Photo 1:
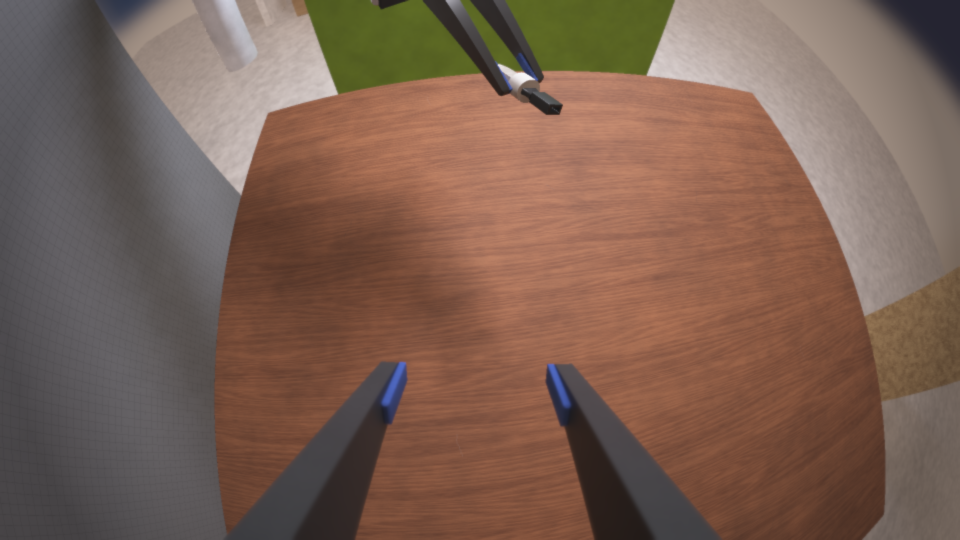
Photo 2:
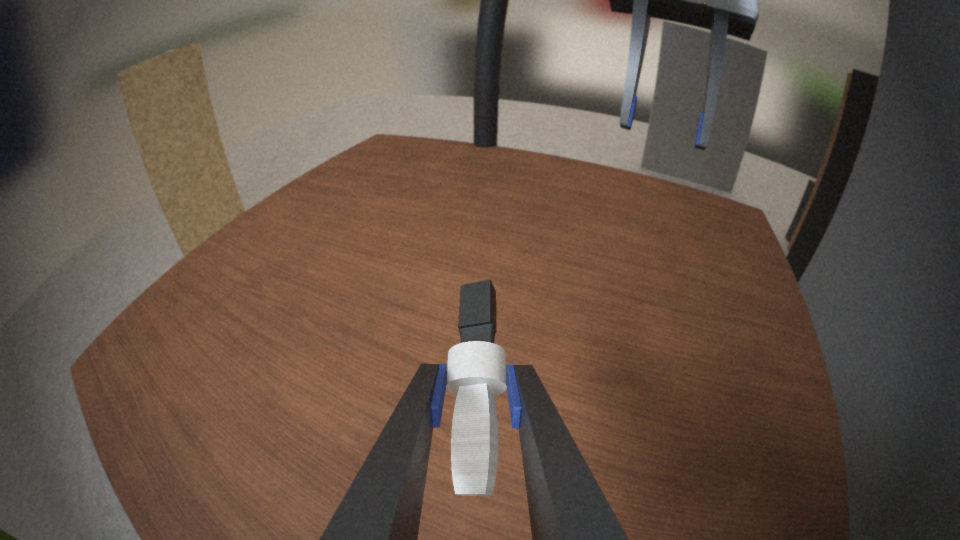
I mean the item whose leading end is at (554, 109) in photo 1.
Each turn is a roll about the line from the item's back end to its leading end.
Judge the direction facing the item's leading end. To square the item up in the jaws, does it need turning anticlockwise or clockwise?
Anticlockwise
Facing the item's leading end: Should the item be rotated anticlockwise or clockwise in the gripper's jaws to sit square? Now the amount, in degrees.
19 deg anticlockwise
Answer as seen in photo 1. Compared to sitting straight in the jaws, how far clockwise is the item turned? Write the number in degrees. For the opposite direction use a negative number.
19
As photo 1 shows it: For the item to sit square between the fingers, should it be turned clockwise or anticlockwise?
Anticlockwise
